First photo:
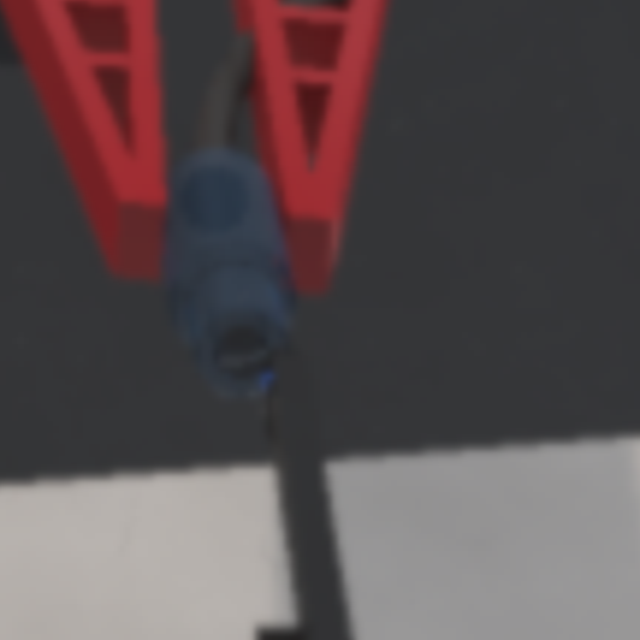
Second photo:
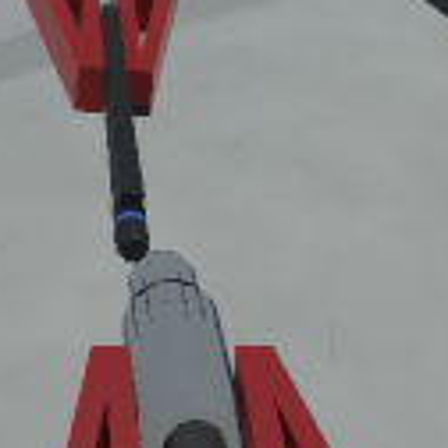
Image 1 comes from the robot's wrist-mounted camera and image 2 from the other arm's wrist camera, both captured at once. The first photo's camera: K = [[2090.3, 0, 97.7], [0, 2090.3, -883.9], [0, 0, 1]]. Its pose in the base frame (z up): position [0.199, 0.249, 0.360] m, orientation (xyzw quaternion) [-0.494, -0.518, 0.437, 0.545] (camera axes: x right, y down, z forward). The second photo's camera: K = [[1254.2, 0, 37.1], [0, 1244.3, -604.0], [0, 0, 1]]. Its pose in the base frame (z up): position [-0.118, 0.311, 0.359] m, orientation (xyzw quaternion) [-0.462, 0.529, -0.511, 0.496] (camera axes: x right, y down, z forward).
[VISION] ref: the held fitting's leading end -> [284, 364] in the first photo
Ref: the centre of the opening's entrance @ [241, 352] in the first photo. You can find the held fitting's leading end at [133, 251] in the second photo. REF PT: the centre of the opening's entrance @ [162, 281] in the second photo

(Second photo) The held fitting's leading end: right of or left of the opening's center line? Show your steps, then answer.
Tip at [133, 251], opening at [162, 281]
Gap along the axis ≈ 3.4 mm
Pushed straight in, it lands at [136, 270]
Its miss has a component of 23.4 px left
Scale that way ≈ 8.49 px/mm
Offset = 23.4 / 8.49 = 2.8 mm
Final answer: left
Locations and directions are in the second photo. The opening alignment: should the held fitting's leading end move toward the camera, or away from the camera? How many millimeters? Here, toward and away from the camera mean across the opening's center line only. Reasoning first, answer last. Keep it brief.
The second photo: tip at [133, 251], opening at [162, 281]
The first photo: tip at [284, 364], opening at [241, 352]
Let g be the gap along the axis, d the offset away from the second photo's camera, and s the offset to the right in the second photo
s ≈ -2.8 mm
In the second photo it looks 3.6 mm out along the axis: 0.59 g - 0.81 d - 0.01 s = 3.6
In the first photo it looks 1.3 mm out along the axis: 0.53 g + 0.77 d - 0.35 s = 1.3
Solving: g = 3.4 mm, d = -1.9 mm
Final answer: away, 1.9 mm
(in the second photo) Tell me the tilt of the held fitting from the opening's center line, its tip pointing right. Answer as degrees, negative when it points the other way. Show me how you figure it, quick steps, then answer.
Tip at [133, 251]
50 mm back along its center line: [109, 38]
If it were straight, that would be at [98, 38]
The difference has a component of 10.8 px right
At about 6.24 px/mm, that's 10.8 / 6.24 = 1.7 mm
Its tail end leans asin(1.7 / 50) = 2° that way, so its tip points left
Final answer: -2
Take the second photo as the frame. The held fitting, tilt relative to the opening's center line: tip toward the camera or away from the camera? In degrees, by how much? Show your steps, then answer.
Tip at [133, 251]
50 mm back along its center line: [109, 38]
If it were straight, that would be at [98, 38]
The difference has a component of 1.9 px away from the camera
At about 6.17 px/mm, that's 1.9 / 6.17 = 0.3 mm
Its tail end leans asin(0.3 / 50) = 0° that way
Final answer: 0 degrees
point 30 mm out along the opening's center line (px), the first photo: [287, 616]
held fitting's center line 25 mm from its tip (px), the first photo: [317, 582]
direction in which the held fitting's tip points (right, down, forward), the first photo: [0.00, -0.01, 1.00]
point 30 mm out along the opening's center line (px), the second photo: [133, 132]
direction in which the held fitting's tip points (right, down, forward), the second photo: [0.00, 0.00, -1.00]
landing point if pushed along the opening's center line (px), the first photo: [279, 338]
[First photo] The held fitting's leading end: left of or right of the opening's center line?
right
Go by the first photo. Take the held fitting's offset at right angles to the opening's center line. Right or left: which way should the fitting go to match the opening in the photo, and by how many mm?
Left, 3.3 mm
